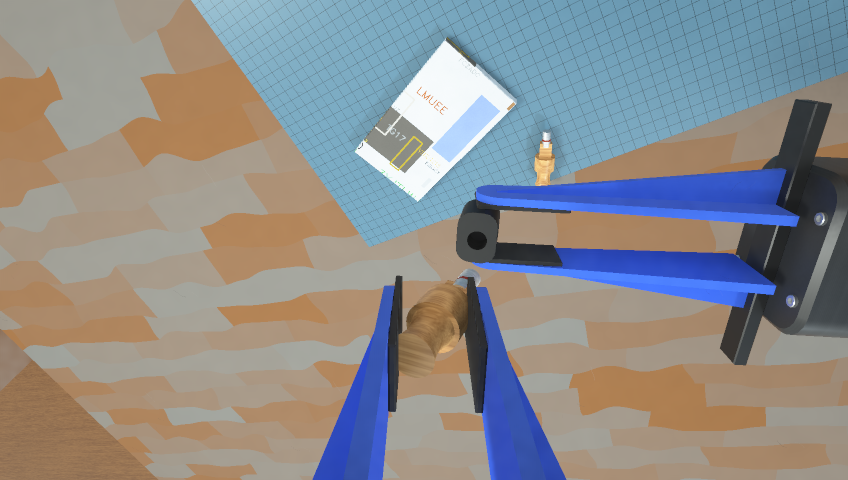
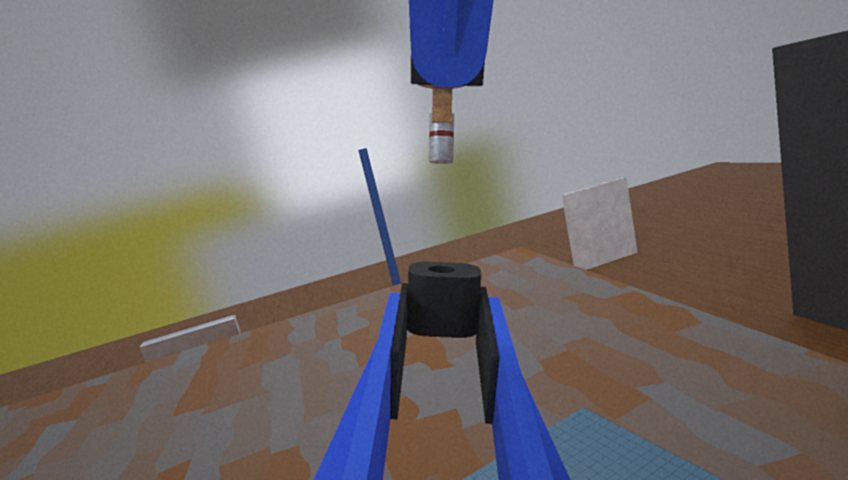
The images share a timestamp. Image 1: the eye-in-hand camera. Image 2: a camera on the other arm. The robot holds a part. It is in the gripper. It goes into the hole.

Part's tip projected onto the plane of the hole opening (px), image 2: (436, 269)

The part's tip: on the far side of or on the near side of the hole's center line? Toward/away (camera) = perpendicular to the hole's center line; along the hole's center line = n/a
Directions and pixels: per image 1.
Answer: Far side
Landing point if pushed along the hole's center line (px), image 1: (479, 244)
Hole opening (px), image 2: (441, 269)

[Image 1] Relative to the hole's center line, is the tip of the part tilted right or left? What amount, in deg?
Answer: Right, 11.8 deg

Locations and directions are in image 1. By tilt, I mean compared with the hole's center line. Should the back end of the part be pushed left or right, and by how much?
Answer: Right, 11.8°
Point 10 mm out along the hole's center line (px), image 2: (443, 235)
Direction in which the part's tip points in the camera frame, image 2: [-0.02, 1.00, 0.00]
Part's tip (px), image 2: (441, 162)
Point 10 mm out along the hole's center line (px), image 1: (474, 250)

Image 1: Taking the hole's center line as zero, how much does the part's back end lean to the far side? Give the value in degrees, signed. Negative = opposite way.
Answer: 3.3

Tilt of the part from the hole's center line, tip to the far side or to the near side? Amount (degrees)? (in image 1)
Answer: Near side, 3.3 deg
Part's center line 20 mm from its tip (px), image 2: (442, 89)
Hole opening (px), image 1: (476, 240)

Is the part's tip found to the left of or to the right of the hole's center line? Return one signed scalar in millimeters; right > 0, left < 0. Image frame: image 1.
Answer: 1.2

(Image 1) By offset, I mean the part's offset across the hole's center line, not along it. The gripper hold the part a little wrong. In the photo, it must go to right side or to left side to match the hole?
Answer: Left side
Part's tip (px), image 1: (471, 277)
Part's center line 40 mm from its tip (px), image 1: (424, 338)
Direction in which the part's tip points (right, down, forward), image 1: [0.39, -0.35, 0.85]

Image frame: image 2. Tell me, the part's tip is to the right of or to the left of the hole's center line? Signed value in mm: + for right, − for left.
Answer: -1.5

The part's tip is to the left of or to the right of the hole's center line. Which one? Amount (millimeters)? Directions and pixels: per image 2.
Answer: Left, 1.5 mm
